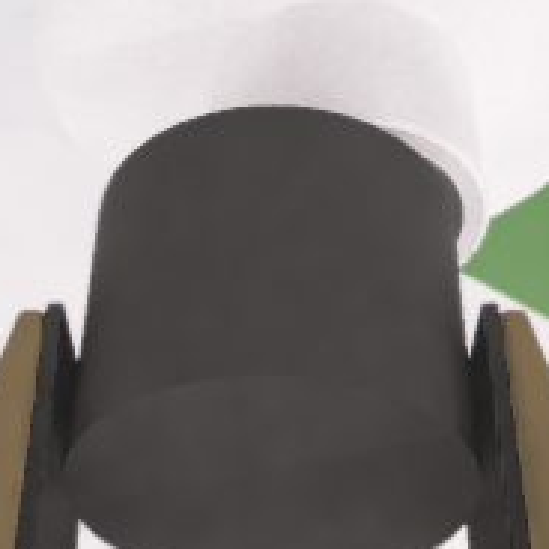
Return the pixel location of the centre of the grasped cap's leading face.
[275, 229]

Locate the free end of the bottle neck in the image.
[344, 223]

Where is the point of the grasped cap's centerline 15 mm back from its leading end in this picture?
[273, 370]

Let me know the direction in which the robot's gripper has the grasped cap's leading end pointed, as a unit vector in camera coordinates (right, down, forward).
[0.01, -0.73, 0.69]

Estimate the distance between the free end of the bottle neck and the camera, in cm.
11.4 cm

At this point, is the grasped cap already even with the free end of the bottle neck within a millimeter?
Yes

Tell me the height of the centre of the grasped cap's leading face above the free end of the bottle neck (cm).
0.0

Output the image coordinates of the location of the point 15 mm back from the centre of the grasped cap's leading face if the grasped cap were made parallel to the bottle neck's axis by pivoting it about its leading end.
[276, 370]

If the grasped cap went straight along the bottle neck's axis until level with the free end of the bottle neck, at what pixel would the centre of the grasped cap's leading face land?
[275, 226]

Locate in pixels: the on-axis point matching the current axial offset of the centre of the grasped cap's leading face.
[344, 226]

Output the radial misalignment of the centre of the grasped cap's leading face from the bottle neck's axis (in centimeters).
0.6
